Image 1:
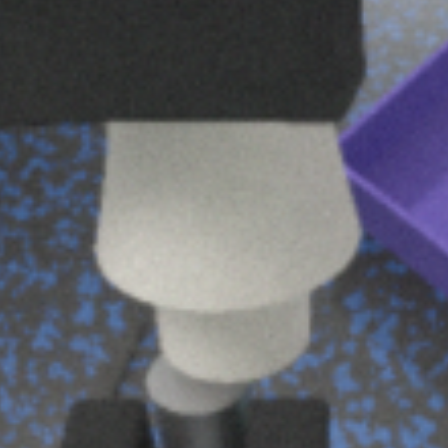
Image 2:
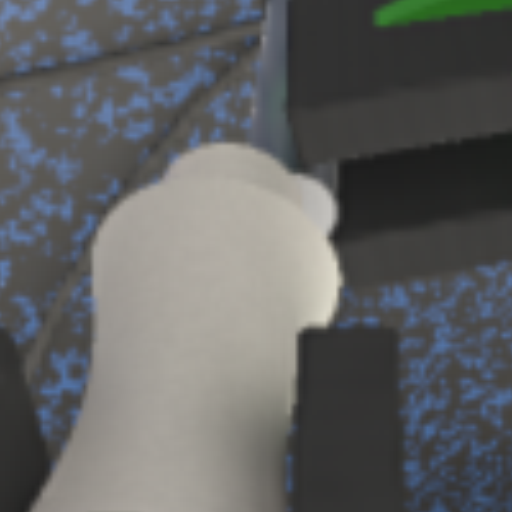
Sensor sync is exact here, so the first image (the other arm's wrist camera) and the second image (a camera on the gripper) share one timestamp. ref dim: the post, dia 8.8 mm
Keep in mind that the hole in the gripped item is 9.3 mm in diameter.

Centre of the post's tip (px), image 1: (199, 375)
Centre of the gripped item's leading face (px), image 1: (235, 335)
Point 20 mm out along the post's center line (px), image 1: (171, 169)
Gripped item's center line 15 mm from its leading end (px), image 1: (224, 183)
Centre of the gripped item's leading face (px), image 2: (230, 200)
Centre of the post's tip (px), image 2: (287, 212)
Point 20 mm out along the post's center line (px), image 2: (275, 368)
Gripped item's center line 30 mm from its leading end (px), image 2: (178, 455)
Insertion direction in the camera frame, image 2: [-0.03, -0.79, 0.61]
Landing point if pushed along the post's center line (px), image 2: (231, 197)
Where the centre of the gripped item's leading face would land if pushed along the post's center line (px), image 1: (235, 338)
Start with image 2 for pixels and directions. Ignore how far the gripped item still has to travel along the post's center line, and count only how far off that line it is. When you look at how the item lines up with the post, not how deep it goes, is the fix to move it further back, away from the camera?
Yes
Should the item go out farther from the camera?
Yes
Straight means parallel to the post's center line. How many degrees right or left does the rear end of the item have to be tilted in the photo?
2.8° right.
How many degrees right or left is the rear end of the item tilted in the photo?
2.8° left.
